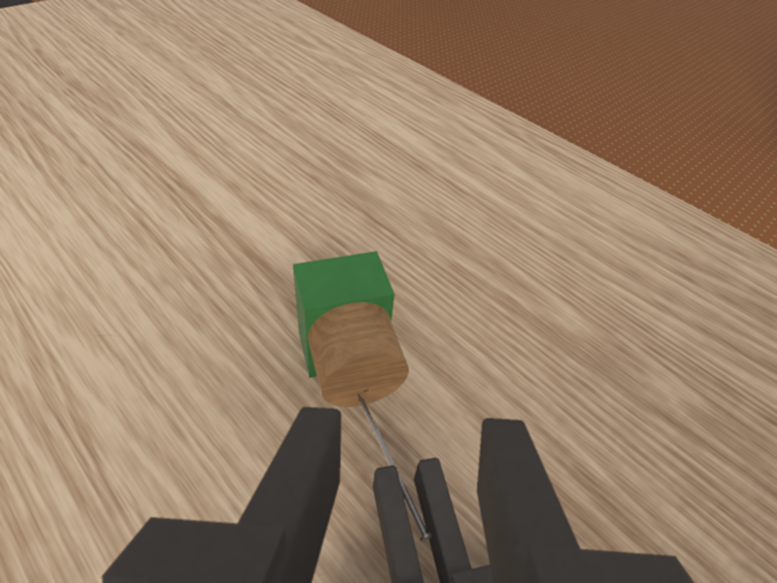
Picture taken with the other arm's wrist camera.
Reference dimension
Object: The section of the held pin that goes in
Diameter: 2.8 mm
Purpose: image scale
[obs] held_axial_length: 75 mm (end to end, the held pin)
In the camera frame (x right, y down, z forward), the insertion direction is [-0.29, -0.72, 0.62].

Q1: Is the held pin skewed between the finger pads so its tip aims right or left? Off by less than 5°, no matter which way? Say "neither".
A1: Left

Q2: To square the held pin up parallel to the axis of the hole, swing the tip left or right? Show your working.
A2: Tip at (358, 393)
50 mm back along its center line: (401, 484)
If it were straight, that would be at (386, 489)
The difference has a component of 15.4 px right
At about 2.24 px/mm, that's 15.4 / 2.24 = 6.9 mm
Its back end leans asin(6.9 / 50) = 8° that way, so its tip points left
So: Right

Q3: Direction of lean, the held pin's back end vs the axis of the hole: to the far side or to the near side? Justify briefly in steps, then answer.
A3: If it were straight, the held pin would be seen about 61° from end-on
It's seen about 64° from end-on
Its back end leans 64 - 61 = 3° to the far side, so its tip points to the near side
So: Far side

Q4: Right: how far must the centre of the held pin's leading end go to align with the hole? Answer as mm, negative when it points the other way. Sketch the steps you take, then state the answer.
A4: Tip at (358, 393), hole at (366, 391)
Gap along the axis ≈ 1.2 mm
Pushed straight in, it lands at (357, 391)
Its miss has a component of 8.5 px left
Scale that way ≈ 1.97 px/mm
Offset = 8.5 / 1.97 = 4.3 mm
So: 4.3

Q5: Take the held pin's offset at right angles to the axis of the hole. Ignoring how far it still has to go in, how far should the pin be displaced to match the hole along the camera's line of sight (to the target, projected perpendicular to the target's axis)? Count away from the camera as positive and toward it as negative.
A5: +2.3 mm

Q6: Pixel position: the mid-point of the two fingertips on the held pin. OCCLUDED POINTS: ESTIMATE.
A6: (404, 470)

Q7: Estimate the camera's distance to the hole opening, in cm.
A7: 26.6 cm

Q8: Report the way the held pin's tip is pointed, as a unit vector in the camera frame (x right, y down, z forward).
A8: [-0.42, -0.70, 0.57]
